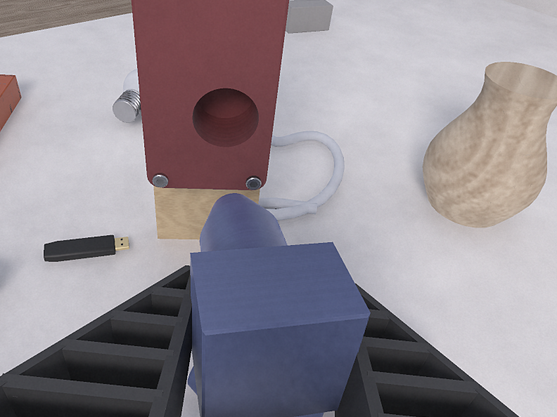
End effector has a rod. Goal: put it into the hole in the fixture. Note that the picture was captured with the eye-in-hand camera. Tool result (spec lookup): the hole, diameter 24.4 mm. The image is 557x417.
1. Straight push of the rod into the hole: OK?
No. Tilt the rod's tail end 8 degrees left and 6 degrees farther from the camera, pivoting on its tip. Shift the rod 12.1 mm farther from the camera. Then guide it straight in.
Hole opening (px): (225, 119)
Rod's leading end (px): (232, 210)
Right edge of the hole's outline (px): (258, 118)
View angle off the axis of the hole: 30 degrees
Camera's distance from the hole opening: 18.0 cm
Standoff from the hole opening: 65.1 mm
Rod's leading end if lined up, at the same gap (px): (229, 244)
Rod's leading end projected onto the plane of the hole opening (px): (227, 88)
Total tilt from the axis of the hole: 10 degrees
